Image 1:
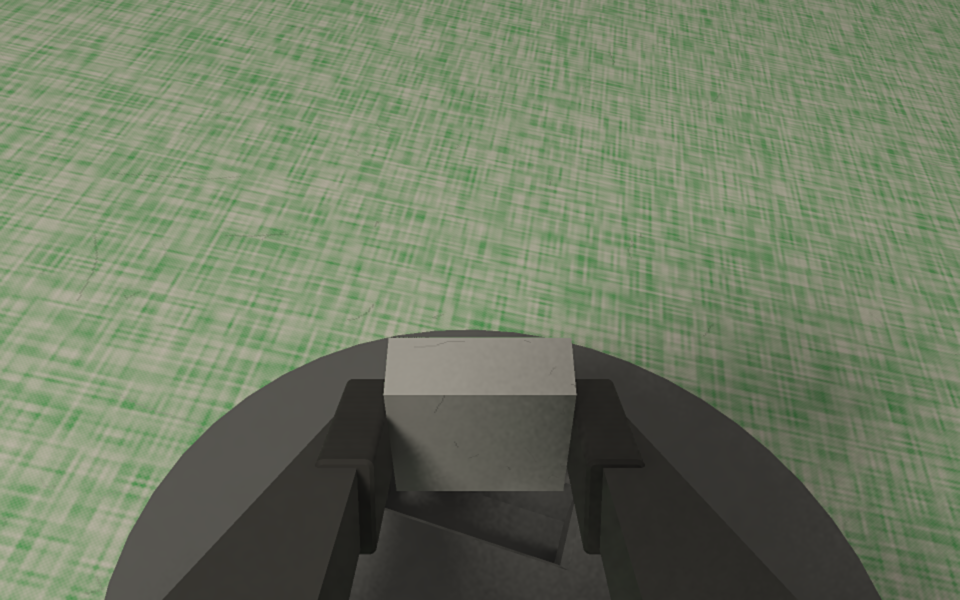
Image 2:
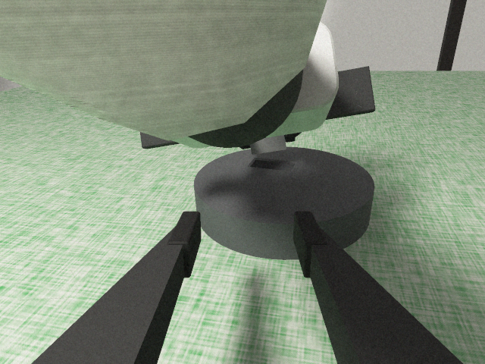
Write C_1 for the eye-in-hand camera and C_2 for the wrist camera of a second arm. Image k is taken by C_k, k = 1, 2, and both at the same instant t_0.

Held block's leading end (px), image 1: (480, 463)
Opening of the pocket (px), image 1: (480, 490)
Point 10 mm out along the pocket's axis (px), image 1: (490, 456)
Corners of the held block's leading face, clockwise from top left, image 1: (400, 436), (559, 436), (563, 490), (396, 490)
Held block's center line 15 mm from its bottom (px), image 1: (480, 409)
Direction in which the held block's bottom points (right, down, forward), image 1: [0.00, 0.67, 0.74]
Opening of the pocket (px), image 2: (272, 164)
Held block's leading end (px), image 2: (269, 149)
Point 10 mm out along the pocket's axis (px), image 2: (272, 152)
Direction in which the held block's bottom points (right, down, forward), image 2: [0.19, 0.85, 0.49]
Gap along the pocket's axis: 0.0143 m
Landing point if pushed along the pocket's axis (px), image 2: (269, 166)
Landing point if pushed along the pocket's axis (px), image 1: (466, 513)
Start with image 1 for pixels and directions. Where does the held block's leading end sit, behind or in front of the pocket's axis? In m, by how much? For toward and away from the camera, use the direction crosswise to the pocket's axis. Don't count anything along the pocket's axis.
In front, 0.0052 m
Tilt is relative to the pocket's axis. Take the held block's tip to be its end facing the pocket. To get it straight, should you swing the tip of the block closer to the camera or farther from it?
closer
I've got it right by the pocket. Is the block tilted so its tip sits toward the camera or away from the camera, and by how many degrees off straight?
Tip away from the camera, 7°
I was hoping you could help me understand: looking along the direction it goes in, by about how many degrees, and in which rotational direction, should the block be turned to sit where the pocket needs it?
16° clockwise
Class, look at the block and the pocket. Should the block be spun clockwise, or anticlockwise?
clockwise
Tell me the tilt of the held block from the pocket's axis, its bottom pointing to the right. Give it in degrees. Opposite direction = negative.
8
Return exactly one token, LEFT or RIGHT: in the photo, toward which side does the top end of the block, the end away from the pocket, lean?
LEFT
